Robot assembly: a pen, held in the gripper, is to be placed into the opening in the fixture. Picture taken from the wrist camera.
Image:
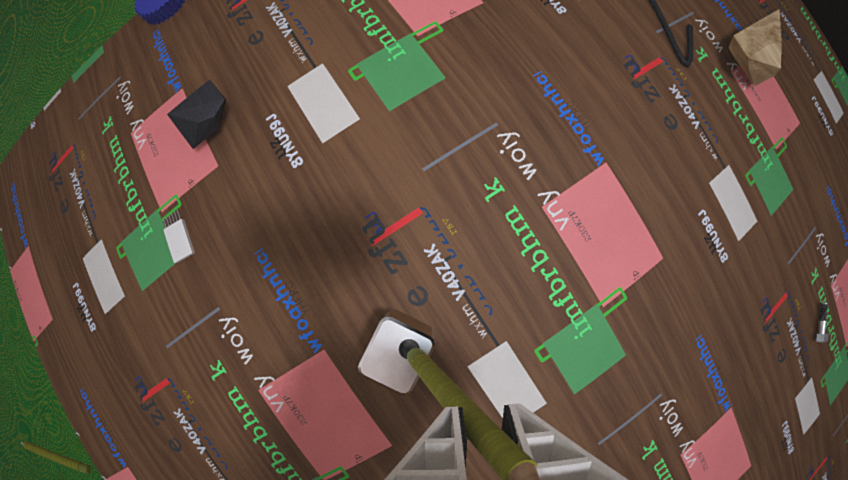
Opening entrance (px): (409, 349)
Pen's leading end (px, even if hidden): (415, 355)
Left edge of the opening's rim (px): (398, 349)
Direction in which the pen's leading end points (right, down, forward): [-0.26, -0.01, 0.97]
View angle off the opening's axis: 12.2°
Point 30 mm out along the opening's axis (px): (405, 364)
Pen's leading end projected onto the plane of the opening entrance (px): (416, 349)

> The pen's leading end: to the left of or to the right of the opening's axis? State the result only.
Right

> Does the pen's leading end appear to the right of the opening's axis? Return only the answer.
Yes

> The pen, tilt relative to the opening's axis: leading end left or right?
Left

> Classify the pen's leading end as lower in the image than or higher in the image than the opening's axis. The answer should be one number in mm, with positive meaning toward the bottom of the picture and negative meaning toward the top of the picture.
0.2

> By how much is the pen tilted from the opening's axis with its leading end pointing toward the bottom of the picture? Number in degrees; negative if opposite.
-4.0
